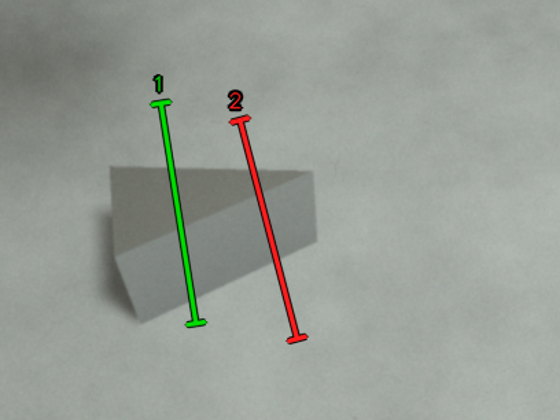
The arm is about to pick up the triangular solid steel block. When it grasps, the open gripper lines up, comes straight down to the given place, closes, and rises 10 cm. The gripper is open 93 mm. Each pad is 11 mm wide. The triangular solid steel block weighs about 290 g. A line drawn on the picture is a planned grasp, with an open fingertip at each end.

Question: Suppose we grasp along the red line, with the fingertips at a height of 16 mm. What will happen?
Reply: It's held firmly, and lifts cleanly.
